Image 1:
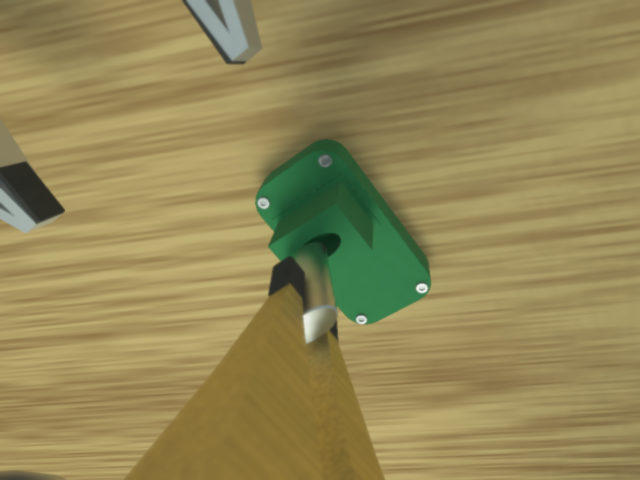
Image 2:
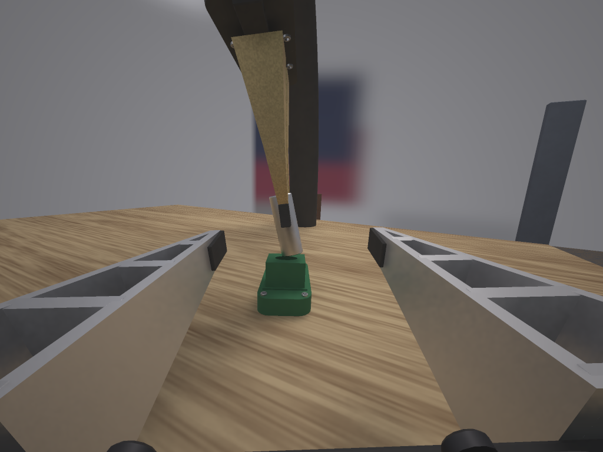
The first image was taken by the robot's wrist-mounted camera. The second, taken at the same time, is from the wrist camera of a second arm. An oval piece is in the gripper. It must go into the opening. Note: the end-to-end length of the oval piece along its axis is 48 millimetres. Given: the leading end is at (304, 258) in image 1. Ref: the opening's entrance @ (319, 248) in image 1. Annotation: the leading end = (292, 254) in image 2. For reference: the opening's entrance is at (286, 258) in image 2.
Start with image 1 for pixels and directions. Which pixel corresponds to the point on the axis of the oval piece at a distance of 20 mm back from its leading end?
(306, 282)
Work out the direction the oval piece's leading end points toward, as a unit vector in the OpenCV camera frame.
[-0.06, -0.35, 0.93]
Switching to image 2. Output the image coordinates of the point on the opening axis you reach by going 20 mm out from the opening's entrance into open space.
(286, 234)
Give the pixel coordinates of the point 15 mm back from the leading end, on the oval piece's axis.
(288, 236)
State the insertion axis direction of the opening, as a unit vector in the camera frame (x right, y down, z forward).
[-0.04, 0.98, 0.19]
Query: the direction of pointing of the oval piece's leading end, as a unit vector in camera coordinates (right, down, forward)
[0.19, 0.96, 0.21]
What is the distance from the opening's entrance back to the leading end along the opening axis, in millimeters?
3.9 mm
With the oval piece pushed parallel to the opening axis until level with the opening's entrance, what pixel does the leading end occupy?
(292, 258)
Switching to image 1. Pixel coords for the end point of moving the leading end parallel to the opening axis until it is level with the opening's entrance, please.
(306, 252)
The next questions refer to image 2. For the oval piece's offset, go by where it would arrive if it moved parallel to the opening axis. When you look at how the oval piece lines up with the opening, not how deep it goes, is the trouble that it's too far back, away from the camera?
No
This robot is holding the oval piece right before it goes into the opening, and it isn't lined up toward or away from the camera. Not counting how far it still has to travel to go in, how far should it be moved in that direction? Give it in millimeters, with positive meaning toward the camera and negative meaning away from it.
-1.3 mm
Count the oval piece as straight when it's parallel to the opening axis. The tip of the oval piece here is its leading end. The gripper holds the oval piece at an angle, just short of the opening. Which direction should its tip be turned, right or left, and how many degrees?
Left, 13.0 degrees
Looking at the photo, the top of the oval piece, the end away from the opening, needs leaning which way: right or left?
right
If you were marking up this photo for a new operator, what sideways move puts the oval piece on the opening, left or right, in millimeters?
Left, 5.0 mm
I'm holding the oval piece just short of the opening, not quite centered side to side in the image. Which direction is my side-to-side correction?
Leftward.
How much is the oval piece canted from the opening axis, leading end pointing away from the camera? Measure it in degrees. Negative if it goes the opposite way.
0.3
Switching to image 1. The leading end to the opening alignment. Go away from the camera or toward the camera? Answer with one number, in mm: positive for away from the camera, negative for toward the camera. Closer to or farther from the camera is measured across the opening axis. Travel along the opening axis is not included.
-3.1
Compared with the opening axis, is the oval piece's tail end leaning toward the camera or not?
yes
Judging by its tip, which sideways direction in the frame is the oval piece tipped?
Left
